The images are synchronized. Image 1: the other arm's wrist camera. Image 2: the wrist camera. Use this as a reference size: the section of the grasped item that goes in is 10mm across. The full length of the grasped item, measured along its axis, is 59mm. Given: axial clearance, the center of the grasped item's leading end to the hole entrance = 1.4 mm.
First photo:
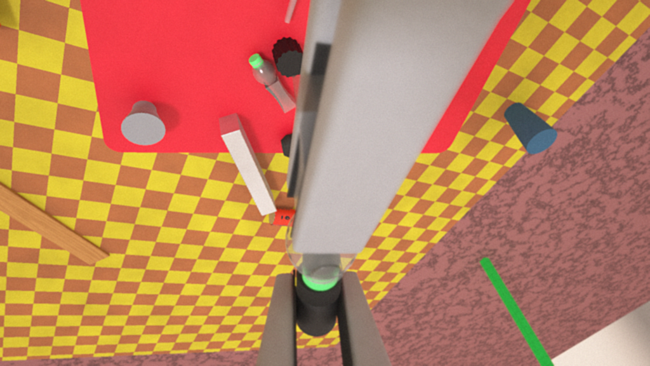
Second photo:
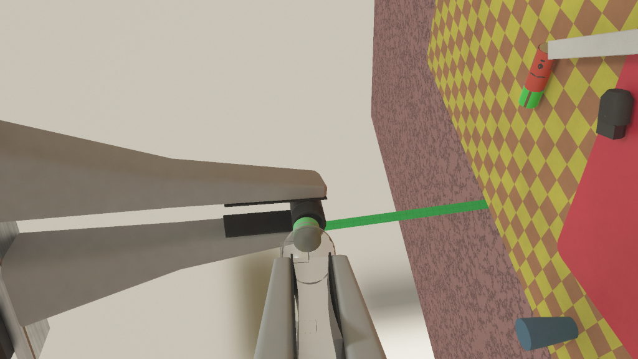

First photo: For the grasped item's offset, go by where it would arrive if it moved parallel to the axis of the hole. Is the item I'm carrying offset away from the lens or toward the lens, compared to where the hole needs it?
It's offset toward the lens.
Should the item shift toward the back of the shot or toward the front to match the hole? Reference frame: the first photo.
Toward the back
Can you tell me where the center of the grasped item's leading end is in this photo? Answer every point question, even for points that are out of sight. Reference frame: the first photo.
(320, 275)
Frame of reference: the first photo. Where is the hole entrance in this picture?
(319, 273)
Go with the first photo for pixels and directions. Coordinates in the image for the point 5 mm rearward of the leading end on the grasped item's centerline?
(321, 264)
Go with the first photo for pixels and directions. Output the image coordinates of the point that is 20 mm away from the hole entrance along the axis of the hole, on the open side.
(322, 226)
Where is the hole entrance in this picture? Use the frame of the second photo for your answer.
(309, 225)
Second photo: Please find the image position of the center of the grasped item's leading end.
(306, 227)
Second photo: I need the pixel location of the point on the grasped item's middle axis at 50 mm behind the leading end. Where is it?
(316, 330)
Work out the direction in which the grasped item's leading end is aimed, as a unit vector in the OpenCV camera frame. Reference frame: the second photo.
[-0.09, -0.47, 0.88]
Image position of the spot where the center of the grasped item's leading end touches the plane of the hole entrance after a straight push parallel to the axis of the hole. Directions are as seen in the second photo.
(305, 225)
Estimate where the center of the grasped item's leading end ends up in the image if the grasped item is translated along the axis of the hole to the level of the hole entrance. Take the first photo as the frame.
(320, 278)
